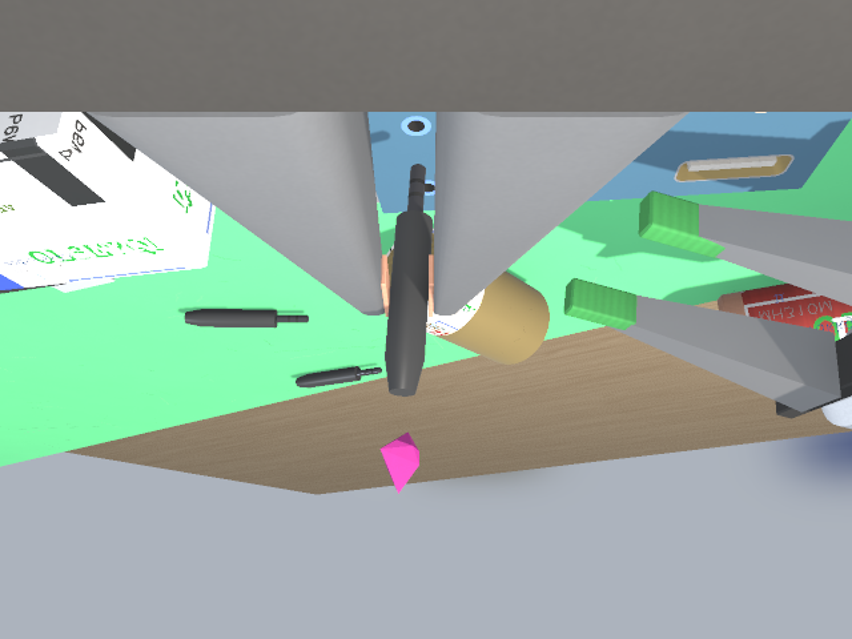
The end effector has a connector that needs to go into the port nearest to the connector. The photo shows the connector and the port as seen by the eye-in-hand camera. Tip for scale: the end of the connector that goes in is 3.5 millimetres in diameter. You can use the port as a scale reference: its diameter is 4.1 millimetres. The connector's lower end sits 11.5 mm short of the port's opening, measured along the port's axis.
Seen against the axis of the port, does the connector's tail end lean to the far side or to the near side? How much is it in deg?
0°
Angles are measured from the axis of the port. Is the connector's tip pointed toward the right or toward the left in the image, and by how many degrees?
Toward the right, 3°
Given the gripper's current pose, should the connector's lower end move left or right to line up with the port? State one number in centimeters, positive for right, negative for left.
-0.06
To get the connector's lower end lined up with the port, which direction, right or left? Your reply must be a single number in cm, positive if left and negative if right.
+0.06
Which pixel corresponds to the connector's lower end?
(418, 167)
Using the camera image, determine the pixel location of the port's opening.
(416, 126)
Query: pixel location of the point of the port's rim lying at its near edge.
(416, 120)
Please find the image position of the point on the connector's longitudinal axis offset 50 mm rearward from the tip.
(403, 378)
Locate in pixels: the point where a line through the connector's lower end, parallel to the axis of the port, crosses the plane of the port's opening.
(418, 126)
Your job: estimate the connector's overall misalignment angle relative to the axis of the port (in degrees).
3°
